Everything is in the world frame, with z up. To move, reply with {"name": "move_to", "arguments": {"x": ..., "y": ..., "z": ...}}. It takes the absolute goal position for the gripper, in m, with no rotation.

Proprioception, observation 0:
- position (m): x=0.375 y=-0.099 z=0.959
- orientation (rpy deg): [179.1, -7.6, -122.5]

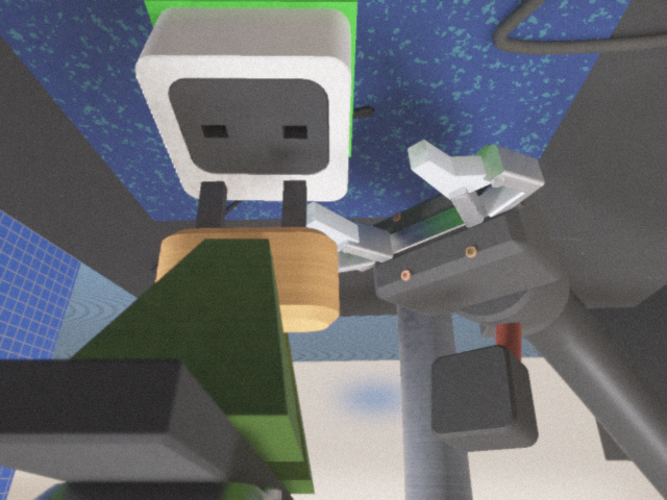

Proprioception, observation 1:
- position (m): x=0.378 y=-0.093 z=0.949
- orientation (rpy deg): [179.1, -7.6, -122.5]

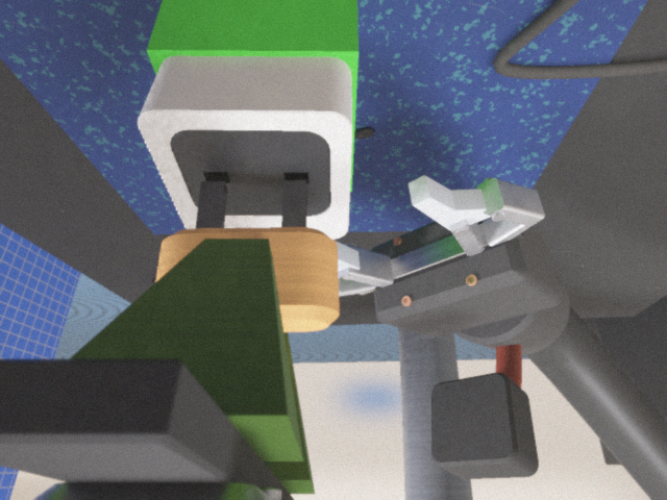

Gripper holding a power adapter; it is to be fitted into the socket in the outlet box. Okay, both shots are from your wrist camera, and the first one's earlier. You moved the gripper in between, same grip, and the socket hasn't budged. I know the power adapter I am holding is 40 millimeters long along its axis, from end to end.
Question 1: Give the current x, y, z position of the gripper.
x=0.378 y=-0.093 z=0.949

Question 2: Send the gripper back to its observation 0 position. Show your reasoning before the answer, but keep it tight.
Now at x=0.378 y=-0.093 z=0.949
Move by x=-0.003 y=-0.006 z=0.010
x: 0.378 - 0.003 = 0.375
y: -0.093 - 0.006 = -0.099
z: 0.949 + 0.010 = 0.959
Final answer: {"name": "move_to", "arguments": {"x": 0.375, "y": -0.099, "z": 0.959}}
